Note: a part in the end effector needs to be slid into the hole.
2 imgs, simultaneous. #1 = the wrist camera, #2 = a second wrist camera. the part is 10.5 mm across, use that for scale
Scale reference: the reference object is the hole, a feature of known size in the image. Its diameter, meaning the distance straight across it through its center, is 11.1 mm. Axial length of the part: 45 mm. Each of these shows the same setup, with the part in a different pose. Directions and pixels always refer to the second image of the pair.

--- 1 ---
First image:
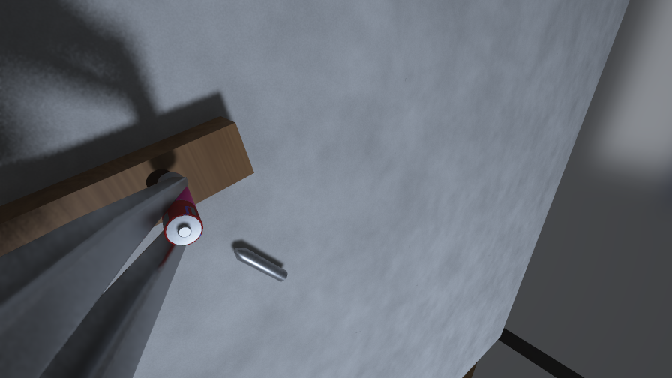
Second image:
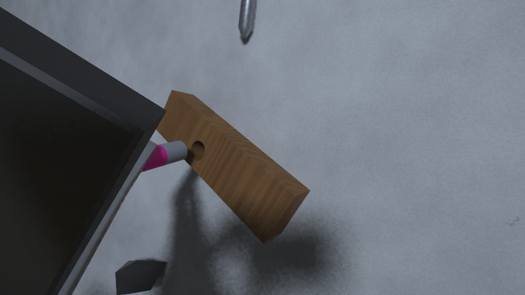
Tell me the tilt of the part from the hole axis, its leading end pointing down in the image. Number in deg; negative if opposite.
-11
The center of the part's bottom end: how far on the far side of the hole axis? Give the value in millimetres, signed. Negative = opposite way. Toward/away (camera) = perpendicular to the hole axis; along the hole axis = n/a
+2.5
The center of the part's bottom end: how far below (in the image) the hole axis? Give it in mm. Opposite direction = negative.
-0.4
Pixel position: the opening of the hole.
(197, 150)
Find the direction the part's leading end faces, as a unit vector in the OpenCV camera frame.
[0.46, -0.16, 0.87]

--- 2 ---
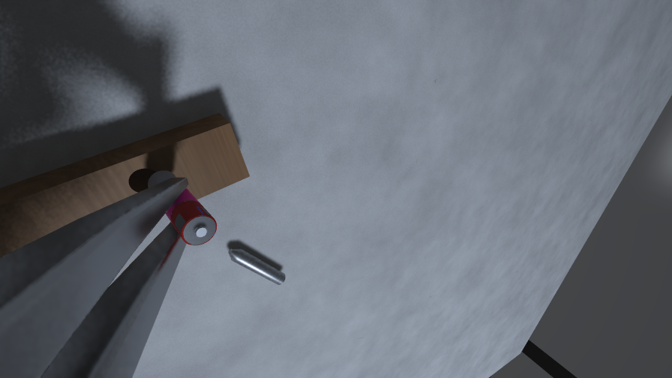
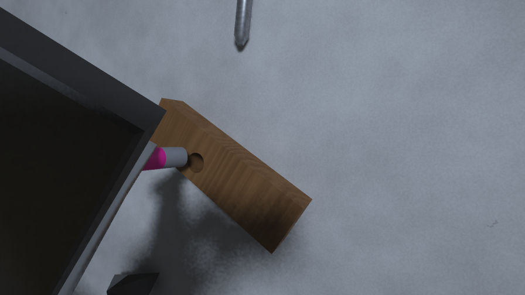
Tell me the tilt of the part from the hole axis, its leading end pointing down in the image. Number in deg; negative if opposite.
+3
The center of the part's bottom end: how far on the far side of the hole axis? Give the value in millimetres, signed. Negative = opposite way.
+3.8
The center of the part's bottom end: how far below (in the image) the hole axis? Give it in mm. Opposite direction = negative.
-4.4
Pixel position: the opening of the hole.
(195, 162)
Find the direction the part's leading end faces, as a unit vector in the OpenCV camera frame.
[0.52, 0.00, 0.86]

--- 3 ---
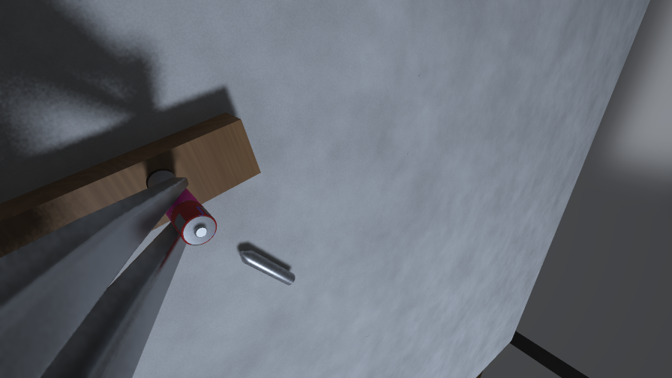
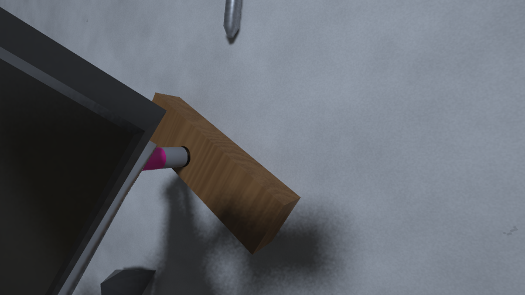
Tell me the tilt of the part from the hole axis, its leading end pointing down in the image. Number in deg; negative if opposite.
0
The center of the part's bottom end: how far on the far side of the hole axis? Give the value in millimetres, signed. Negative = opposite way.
0.0
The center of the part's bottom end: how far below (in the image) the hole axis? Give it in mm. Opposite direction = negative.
0.0
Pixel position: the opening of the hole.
(183, 156)
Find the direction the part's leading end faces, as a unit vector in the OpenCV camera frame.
[0.52, 0.00, 0.86]

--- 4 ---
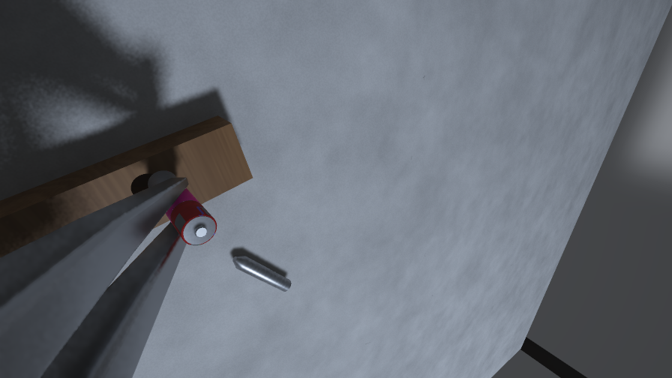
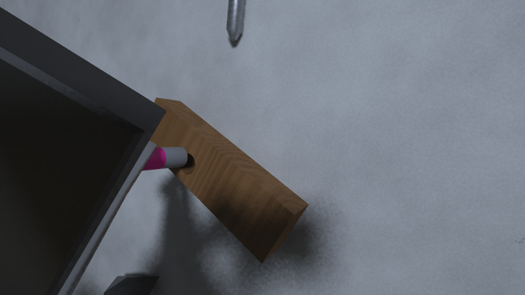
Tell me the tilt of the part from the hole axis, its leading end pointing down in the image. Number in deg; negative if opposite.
+2
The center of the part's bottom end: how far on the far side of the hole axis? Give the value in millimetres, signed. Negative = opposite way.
+3.6
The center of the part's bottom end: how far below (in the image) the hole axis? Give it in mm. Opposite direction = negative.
-4.0
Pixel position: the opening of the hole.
(187, 163)
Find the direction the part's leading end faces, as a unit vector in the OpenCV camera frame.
[0.52, 0.00, 0.86]

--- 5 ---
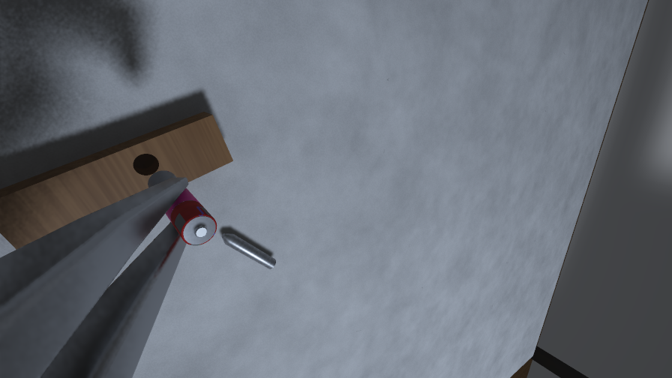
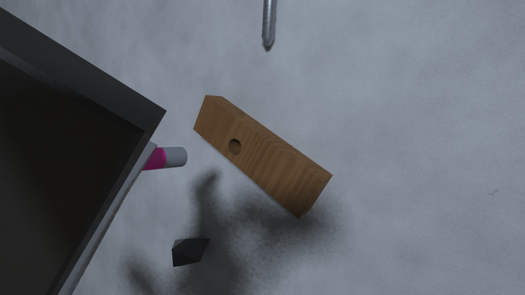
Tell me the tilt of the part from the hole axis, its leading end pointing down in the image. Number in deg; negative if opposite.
+5
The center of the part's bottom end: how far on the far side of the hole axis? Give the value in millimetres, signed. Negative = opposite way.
+2.2
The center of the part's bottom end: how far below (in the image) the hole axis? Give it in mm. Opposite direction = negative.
+0.2
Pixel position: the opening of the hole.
(234, 147)
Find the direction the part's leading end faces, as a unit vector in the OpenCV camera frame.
[0.52, 0.00, 0.86]

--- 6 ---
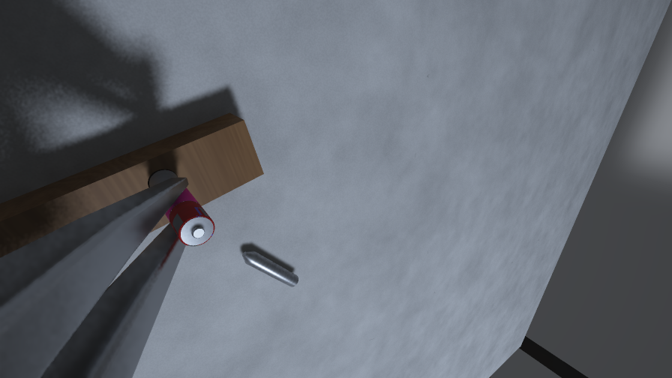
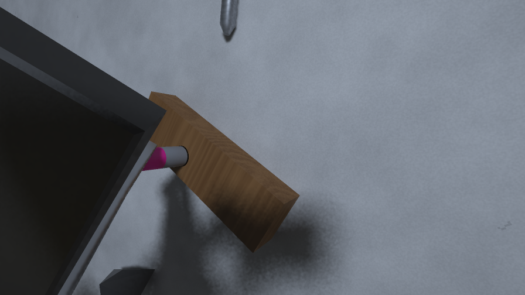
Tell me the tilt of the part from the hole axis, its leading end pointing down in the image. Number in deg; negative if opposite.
0
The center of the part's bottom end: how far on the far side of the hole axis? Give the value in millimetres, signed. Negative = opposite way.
+0.1
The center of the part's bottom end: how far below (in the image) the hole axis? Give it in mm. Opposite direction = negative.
-0.1
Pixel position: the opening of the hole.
(181, 156)
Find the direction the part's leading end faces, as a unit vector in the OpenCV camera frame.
[0.50, -0.02, 0.87]
